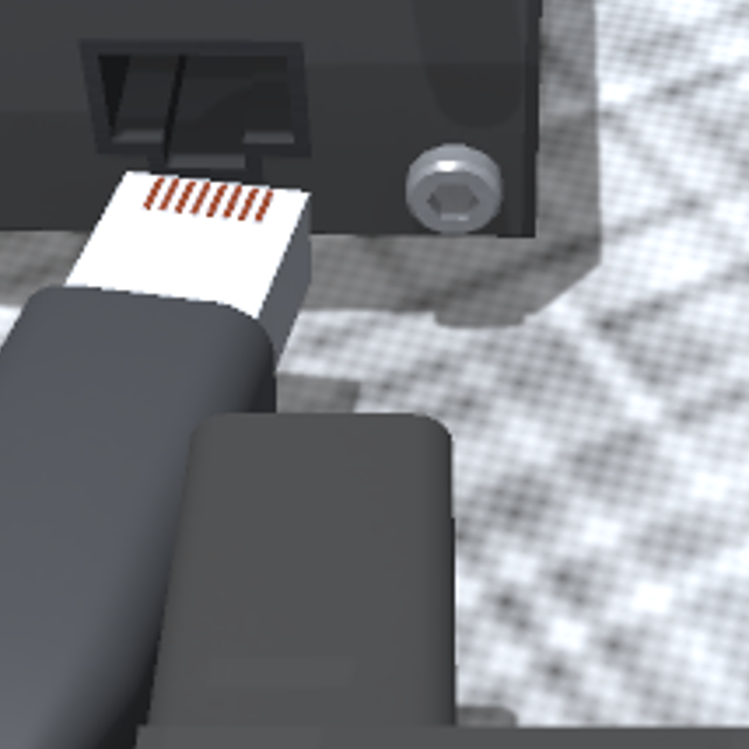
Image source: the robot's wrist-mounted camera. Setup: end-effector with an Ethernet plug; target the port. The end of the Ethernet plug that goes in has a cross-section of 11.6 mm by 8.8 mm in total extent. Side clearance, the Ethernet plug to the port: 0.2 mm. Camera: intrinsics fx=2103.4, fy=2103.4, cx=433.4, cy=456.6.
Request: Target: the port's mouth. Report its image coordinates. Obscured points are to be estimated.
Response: (197, 99)
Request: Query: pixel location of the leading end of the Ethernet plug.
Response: (221, 224)
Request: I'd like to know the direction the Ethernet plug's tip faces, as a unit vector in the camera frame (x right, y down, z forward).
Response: [0.18, -0.64, 0.75]
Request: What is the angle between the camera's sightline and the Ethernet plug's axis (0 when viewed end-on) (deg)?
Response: 37
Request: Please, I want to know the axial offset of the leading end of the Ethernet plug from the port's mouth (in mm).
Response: 8.0
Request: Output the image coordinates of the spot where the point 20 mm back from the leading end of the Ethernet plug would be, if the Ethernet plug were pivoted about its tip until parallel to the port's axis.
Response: (183, 457)
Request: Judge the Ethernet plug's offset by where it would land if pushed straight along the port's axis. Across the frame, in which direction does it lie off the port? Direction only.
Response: right
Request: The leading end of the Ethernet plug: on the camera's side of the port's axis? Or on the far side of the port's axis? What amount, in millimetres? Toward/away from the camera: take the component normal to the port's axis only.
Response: 3.1 mm to the far side
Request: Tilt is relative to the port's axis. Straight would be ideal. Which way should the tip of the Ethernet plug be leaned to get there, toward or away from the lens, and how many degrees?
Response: Toward the lens, 5°
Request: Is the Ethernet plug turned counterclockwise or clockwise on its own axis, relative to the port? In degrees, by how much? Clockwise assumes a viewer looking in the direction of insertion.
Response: 1 deg clockwise
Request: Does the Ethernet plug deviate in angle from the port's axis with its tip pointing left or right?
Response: Right
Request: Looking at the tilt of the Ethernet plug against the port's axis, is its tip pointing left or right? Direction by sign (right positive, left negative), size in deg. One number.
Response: 10
